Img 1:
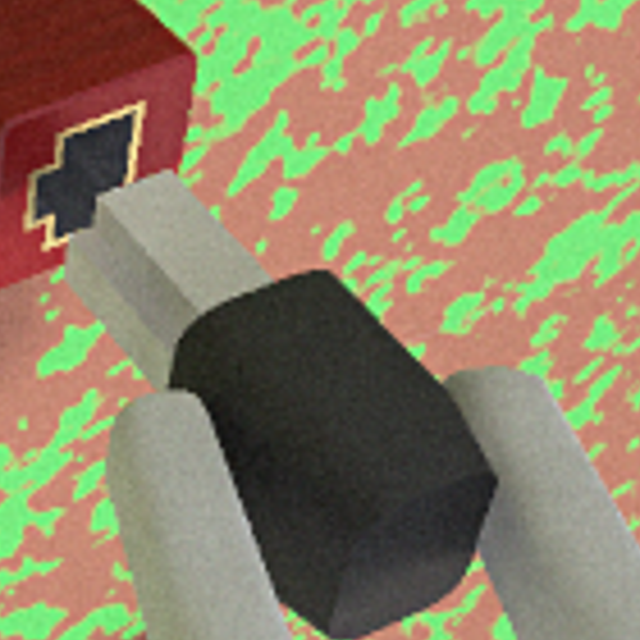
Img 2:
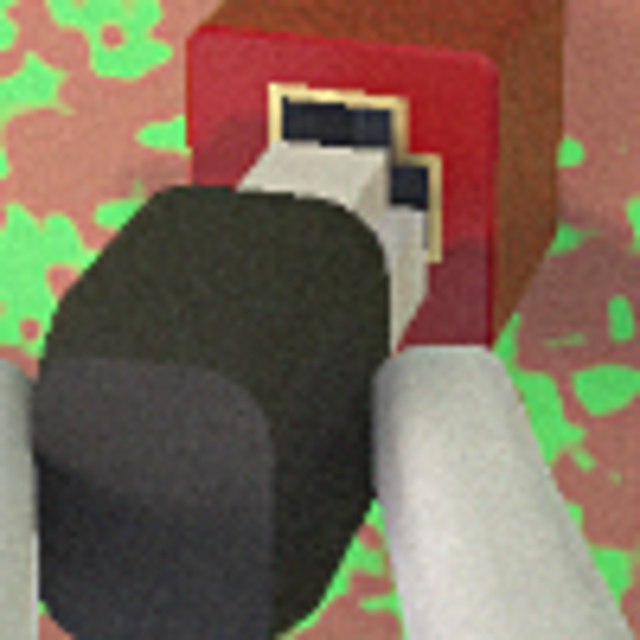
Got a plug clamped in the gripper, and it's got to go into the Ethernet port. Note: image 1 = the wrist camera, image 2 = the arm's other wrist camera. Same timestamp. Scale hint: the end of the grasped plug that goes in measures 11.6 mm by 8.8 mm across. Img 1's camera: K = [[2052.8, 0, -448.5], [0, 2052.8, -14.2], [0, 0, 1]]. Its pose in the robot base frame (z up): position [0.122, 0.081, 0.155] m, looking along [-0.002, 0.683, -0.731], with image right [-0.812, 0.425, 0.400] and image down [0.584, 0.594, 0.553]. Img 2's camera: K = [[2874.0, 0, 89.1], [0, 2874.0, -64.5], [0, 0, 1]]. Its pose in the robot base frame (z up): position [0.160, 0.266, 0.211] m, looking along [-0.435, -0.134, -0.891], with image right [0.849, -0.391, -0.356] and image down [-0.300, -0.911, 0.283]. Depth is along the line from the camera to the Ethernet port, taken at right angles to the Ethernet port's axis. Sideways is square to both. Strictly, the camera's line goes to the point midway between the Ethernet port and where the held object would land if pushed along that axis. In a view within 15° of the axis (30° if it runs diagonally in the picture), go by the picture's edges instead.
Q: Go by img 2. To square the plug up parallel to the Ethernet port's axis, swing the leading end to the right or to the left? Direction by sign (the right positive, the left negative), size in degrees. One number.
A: 2
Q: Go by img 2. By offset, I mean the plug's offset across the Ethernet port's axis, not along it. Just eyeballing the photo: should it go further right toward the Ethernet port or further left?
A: It should go further left.
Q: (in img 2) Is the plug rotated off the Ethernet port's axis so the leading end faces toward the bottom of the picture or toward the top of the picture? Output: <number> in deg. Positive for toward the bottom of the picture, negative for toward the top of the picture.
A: 0
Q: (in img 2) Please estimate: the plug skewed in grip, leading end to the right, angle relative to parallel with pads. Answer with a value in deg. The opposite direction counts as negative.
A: 20
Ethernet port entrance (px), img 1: (93, 176)
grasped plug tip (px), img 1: (124, 232)
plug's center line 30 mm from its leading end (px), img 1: (377, 520)
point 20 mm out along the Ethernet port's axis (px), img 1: (252, 343)
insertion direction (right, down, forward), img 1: [-0.40, -0.55, 0.73]
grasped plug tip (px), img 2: (331, 240)
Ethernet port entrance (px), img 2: (337, 196)
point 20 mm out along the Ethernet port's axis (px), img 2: (231, 334)
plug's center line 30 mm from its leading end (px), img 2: (172, 478)
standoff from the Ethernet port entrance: 0.0063 m
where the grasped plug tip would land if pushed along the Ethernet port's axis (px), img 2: (362, 200)
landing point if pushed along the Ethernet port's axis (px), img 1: (77, 182)
